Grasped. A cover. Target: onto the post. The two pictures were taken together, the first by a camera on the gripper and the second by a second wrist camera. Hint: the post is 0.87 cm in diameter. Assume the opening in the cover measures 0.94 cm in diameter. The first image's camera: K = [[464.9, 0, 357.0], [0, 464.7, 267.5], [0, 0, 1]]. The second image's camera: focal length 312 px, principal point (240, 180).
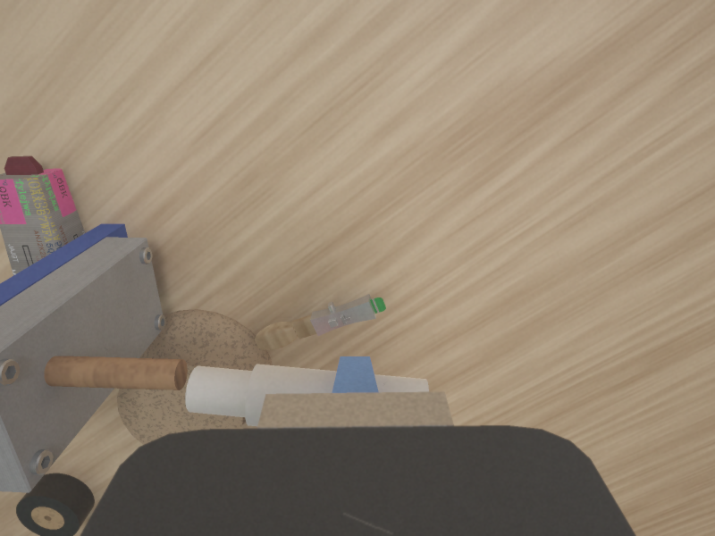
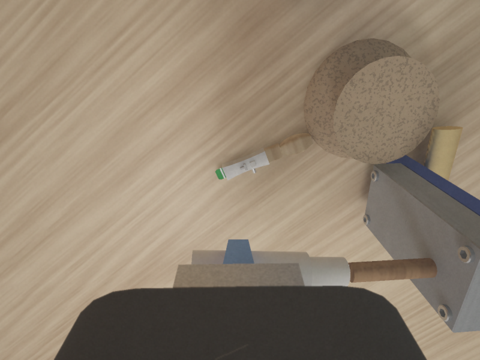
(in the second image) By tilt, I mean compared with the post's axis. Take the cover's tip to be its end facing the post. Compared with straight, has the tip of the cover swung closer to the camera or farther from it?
farther
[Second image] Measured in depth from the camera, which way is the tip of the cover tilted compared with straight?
Away from the camera
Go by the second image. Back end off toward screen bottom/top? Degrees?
Toward screen top, 3°
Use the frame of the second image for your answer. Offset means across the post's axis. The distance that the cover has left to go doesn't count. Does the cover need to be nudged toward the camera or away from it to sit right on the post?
Away from it
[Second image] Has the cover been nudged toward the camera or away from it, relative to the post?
Toward it
